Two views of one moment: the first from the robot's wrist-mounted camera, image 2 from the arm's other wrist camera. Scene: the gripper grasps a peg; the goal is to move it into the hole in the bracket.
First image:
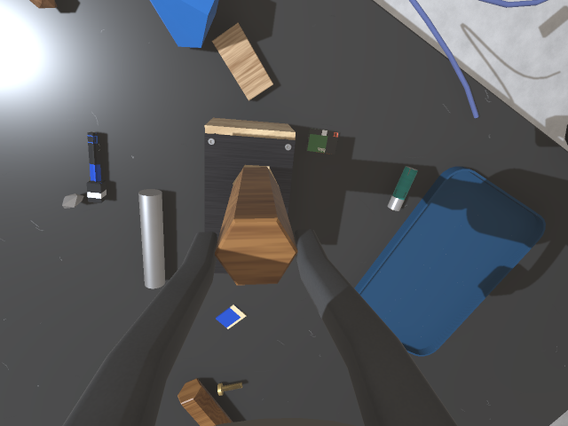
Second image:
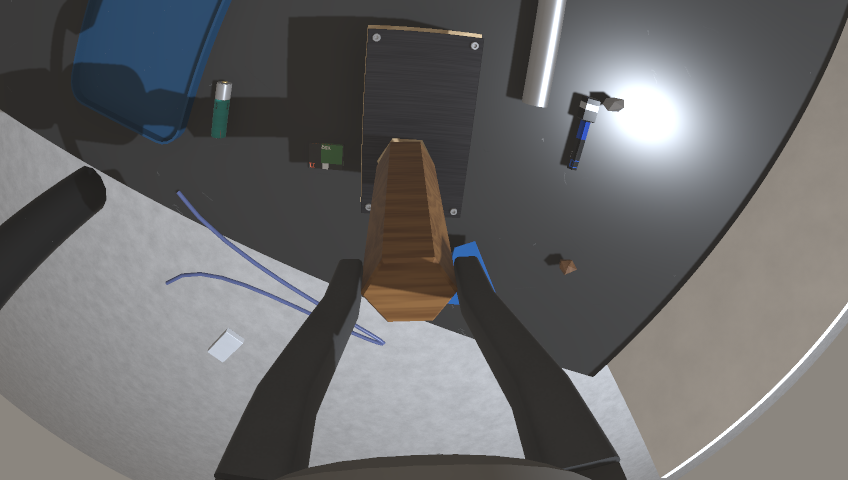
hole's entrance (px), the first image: [255, 185]
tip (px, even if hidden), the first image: [255, 186]
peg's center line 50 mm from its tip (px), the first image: [256, 205]
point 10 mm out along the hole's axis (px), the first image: [256, 189]
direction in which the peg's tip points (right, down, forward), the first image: [-0.08, -0.32, 0.94]
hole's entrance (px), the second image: [405, 163]
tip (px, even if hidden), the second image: [405, 164]
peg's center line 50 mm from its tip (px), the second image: [406, 201]
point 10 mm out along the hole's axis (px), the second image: [405, 168]
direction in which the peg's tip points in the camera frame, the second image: [-0.09, -0.56, 0.83]
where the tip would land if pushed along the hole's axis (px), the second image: [405, 163]
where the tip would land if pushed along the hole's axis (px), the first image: [255, 185]
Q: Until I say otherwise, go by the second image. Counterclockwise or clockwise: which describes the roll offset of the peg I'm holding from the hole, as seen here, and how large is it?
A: Counterclockwise, 4°.
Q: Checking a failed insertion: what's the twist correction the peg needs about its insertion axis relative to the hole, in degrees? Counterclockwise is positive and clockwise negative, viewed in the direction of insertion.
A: -4°
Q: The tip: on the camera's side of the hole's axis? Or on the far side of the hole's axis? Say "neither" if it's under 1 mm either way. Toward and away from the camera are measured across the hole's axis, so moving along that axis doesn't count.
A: neither
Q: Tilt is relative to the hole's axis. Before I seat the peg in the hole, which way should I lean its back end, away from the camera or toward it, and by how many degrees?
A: Toward the camera, by 4 degrees.
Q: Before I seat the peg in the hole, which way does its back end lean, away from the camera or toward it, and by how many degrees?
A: Away from the camera, by 4 degrees.
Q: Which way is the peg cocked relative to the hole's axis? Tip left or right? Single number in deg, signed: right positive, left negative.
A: -1
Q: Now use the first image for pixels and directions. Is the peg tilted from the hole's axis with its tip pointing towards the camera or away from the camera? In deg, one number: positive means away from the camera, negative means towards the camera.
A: 4
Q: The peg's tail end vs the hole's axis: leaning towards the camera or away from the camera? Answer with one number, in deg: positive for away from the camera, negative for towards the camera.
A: -4
